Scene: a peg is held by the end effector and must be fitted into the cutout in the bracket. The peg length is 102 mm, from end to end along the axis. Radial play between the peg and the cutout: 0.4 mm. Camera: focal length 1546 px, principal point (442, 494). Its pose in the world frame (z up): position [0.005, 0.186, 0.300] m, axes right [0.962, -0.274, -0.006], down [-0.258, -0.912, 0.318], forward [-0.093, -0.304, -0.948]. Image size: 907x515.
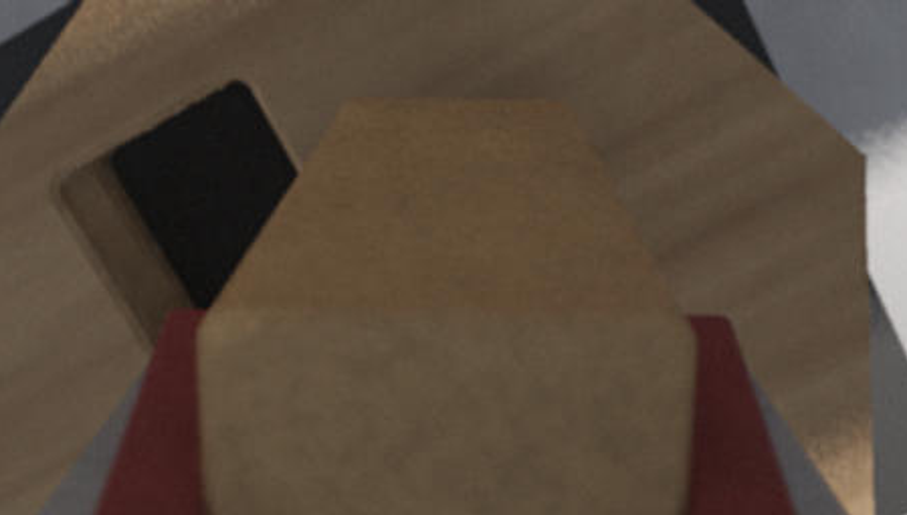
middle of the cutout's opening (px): (203, 228)
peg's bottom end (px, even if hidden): (456, 213)
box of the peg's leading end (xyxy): [348, 102, 568, 319]
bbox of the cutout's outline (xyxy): [49, 73, 354, 374]
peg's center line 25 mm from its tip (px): (455, 257)
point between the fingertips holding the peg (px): (447, 390)
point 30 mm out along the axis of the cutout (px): (159, 273)
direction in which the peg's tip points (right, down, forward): [0.02, -0.35, 0.94]
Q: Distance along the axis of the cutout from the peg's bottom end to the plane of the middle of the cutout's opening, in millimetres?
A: Hard to tell when looking along the axis: probably 0 to 21 mm. A look from the side would settle it.
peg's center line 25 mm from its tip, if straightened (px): (457, 249)
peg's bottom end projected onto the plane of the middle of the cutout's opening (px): (456, 204)
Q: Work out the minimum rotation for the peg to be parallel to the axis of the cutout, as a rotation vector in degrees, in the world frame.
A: [-2, 1, 0]
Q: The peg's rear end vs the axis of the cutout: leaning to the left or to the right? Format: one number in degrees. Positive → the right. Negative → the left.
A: -1
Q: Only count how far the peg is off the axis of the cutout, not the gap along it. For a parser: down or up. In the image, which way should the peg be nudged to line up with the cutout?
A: down
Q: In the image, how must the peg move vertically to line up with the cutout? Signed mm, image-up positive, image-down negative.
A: -3 mm
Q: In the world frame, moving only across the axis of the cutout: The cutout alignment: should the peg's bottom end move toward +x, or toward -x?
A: -x
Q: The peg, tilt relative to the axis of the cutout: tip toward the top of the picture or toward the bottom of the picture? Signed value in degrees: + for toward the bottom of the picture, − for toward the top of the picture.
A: -2
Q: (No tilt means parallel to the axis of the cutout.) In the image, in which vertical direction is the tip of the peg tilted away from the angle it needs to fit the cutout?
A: Up
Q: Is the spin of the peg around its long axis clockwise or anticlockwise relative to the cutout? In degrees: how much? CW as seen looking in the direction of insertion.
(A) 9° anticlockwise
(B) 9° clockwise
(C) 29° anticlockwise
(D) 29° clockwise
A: D
